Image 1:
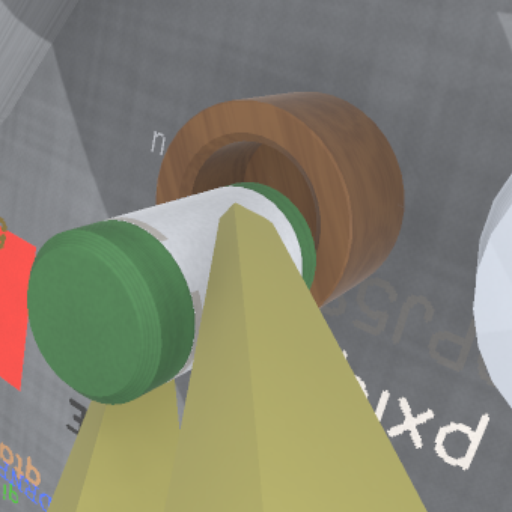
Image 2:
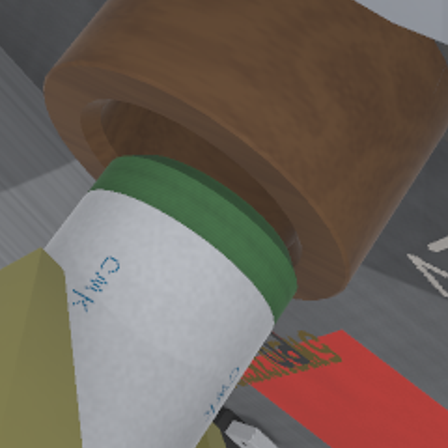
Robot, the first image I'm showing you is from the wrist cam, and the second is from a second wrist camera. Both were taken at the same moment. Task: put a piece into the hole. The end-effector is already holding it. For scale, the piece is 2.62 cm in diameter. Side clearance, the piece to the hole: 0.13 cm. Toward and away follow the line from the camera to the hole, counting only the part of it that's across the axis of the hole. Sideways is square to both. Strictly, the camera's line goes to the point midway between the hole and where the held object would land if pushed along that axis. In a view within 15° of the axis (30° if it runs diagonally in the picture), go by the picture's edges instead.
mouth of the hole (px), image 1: (245, 216)
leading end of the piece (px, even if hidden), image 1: (258, 249)
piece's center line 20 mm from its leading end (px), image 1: (195, 276)
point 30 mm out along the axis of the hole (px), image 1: (144, 251)
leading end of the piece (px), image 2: (208, 216)
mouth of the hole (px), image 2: (186, 188)
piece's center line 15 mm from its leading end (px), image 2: (137, 318)
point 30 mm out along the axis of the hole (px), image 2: (43, 386)
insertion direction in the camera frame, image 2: [0.58, -0.74, 0.34]
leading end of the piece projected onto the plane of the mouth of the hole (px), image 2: (224, 194)
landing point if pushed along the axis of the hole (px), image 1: (268, 245)
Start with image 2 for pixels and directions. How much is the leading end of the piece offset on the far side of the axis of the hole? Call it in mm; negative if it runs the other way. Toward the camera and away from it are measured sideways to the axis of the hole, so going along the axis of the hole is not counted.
-5.9
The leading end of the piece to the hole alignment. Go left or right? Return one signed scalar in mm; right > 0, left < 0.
-4.1
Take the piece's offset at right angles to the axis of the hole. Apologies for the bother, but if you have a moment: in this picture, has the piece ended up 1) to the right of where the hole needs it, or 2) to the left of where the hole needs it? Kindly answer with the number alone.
1
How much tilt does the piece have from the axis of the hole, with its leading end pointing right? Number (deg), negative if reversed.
0
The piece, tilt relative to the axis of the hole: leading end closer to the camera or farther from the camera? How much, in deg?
0 deg
